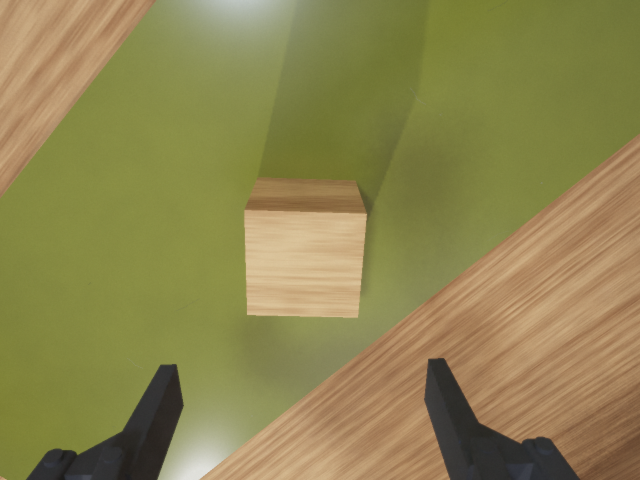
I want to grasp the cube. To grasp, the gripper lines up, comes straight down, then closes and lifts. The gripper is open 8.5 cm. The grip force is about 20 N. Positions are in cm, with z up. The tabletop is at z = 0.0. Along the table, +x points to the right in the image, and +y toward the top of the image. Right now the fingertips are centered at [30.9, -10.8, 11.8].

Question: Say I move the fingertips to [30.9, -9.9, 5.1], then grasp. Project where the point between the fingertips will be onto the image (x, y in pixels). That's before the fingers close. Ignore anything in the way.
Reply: [305, 270]

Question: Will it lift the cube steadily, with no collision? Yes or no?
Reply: Yes
